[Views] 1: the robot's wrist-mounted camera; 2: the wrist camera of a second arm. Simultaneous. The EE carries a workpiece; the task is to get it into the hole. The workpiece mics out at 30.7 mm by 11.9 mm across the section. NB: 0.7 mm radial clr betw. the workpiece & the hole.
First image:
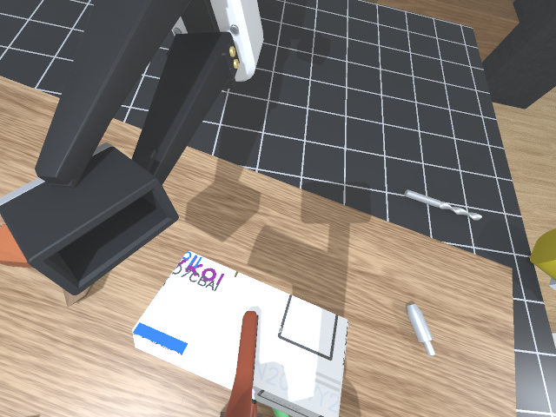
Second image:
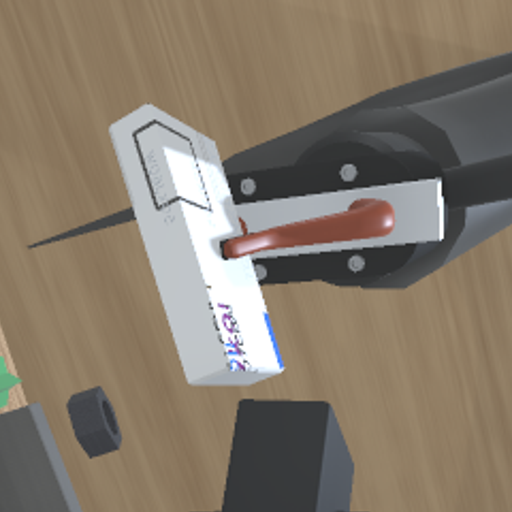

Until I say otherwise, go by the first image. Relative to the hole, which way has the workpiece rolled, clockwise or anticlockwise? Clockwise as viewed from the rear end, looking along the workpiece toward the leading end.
Clockwise

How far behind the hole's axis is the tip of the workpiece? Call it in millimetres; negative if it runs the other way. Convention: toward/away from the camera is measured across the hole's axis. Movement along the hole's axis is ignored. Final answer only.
18

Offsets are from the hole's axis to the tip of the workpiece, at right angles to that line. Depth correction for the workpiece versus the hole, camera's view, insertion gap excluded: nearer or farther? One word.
nearer

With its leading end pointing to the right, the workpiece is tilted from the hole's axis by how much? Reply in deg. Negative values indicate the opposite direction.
-21

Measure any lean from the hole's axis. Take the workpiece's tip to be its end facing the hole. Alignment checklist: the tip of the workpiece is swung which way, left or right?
left

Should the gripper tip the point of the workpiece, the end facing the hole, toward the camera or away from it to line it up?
Away from it
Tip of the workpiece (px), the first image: (161, 294)
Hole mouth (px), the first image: (117, 236)
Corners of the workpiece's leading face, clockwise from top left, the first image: (185, 253), (183, 268), (134, 342), (132, 329)
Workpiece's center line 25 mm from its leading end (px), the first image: (231, 324)
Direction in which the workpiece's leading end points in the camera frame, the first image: [-0.92, -0.39, 0.01]
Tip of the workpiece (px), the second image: (239, 378)
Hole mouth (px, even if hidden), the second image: (301, 435)
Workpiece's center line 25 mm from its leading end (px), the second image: (209, 280)
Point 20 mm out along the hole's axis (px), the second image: (311, 358)
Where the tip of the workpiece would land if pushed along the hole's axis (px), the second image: (231, 434)
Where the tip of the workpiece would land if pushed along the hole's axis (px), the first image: (139, 269)

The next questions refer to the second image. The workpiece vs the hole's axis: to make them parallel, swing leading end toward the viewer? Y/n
Yes

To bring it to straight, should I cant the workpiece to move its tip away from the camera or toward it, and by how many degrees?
Tip toward the camera, 16°
